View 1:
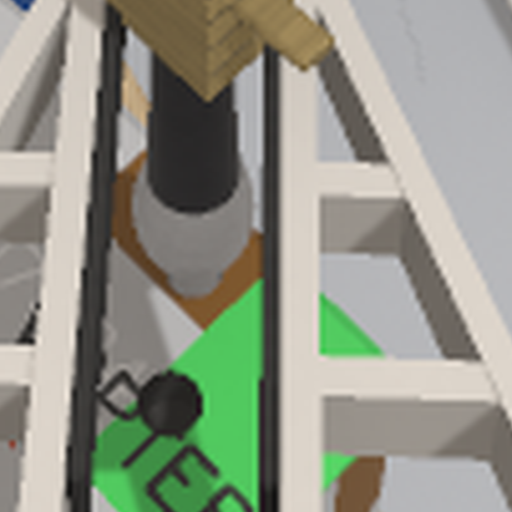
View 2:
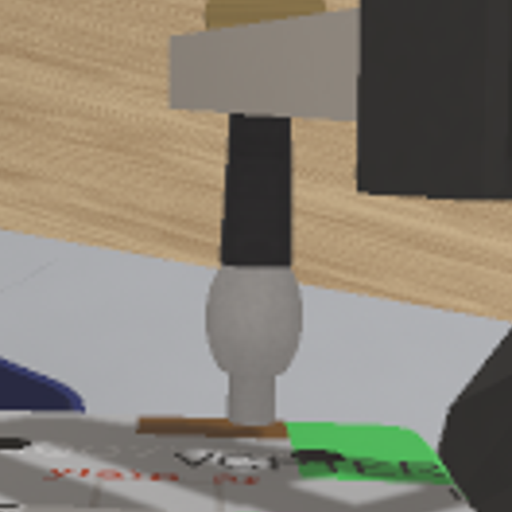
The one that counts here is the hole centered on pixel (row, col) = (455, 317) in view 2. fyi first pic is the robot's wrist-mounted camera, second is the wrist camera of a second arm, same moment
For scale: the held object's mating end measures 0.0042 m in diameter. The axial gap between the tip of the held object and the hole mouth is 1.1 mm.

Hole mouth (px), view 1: (170, 403)
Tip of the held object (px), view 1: (194, 271)
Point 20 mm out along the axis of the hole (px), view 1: (166, 262)
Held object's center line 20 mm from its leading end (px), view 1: (192, 123)
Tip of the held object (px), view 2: (250, 420)
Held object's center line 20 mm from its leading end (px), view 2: (257, 196)
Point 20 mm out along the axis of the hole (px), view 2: (326, 218)
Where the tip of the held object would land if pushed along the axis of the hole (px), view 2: (250, 432)
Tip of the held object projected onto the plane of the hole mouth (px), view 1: (194, 278)

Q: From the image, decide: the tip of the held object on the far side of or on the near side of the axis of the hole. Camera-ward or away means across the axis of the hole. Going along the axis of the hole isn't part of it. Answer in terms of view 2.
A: Far side

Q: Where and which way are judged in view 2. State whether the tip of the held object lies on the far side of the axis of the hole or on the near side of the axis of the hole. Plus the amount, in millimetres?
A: 7.2 mm to the far side

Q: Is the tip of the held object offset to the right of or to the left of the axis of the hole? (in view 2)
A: Left

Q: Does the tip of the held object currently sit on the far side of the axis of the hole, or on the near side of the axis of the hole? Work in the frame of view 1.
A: Far side

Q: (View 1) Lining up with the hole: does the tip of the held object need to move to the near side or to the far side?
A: Near side
